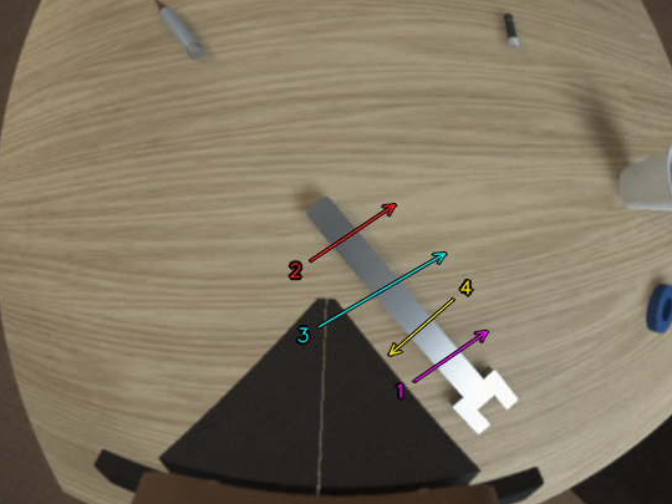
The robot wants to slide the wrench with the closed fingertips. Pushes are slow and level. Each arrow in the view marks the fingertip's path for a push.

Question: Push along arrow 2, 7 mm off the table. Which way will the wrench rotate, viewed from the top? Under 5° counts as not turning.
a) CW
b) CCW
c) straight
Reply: a
